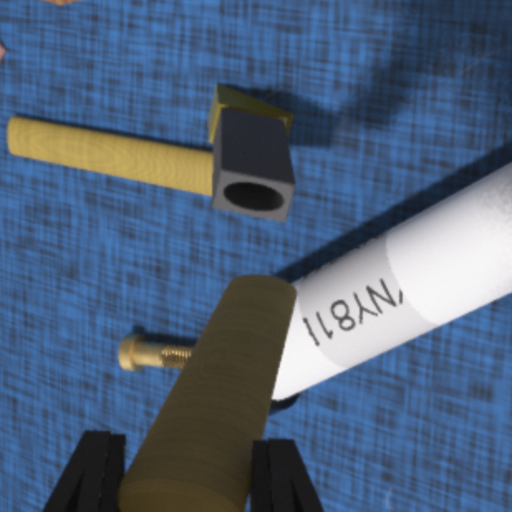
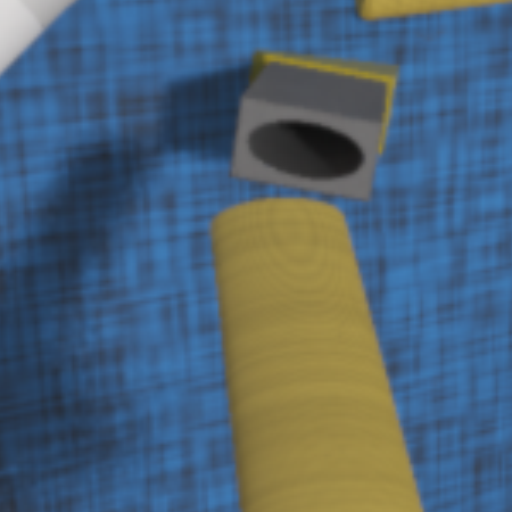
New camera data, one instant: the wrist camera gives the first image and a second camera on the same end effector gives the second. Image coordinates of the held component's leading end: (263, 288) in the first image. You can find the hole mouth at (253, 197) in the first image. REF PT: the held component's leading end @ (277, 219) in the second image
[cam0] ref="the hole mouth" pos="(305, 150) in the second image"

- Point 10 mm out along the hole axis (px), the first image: (255, 215)
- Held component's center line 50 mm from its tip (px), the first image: (229, 375)
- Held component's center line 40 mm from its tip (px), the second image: (318, 441)
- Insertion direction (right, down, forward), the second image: [0.00, -0.21, 0.98]
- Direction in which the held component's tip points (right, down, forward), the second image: [-0.17, -0.48, 0.86]
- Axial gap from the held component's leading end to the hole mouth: 43 mm
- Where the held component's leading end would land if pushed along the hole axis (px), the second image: (303, 152)
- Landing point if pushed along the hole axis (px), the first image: (255, 196)

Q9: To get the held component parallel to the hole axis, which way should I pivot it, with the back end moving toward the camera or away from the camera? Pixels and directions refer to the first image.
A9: Away

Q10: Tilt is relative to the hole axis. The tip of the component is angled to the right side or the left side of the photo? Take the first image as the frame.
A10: It is angled to the right side.

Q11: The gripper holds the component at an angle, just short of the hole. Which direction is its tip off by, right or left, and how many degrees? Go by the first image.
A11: Right, 8 degrees

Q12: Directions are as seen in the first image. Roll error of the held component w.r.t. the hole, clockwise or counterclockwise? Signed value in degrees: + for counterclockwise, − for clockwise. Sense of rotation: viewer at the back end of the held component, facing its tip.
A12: 10

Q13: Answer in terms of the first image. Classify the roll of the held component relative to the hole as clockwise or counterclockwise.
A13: Counterclockwise

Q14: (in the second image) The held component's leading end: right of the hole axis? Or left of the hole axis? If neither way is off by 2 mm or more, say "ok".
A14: ok

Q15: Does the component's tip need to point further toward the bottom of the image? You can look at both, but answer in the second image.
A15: Yes
